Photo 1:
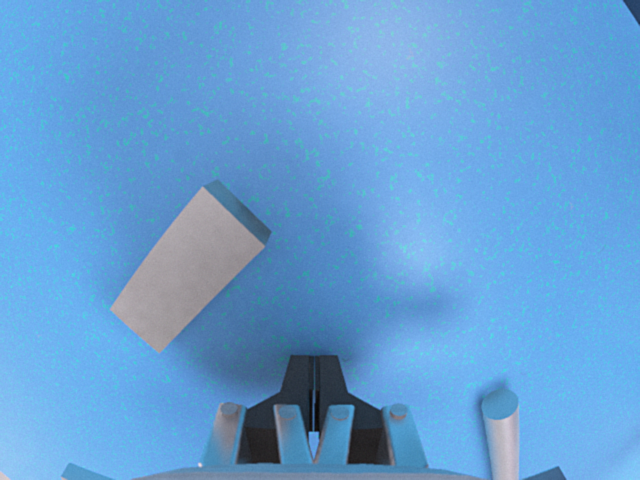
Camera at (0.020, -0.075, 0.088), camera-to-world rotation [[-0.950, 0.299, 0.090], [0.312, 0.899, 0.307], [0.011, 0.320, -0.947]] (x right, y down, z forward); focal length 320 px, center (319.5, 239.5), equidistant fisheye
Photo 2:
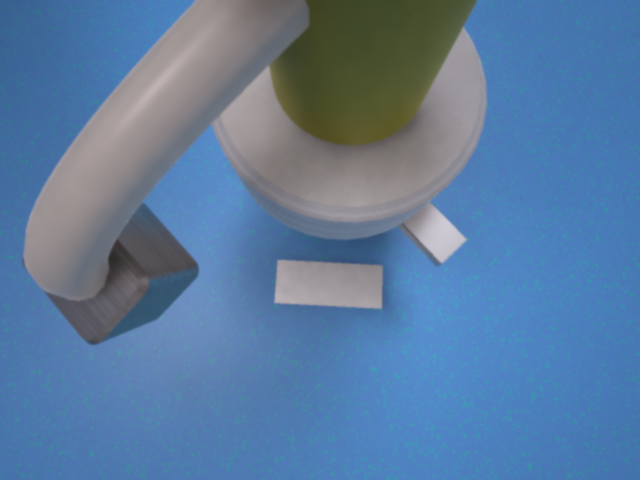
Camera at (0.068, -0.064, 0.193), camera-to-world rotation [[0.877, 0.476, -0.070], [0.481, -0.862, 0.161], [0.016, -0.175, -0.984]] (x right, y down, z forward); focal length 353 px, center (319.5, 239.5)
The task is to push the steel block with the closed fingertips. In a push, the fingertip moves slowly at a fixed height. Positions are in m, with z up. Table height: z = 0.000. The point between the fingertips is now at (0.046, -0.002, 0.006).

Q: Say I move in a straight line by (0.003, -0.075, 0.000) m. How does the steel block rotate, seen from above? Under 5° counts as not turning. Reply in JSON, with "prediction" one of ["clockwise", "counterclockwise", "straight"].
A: {"prediction": "counterclockwise"}

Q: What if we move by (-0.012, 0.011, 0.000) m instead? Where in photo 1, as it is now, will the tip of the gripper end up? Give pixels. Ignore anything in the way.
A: (354, 390)

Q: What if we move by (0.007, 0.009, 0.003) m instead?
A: (304, 404)
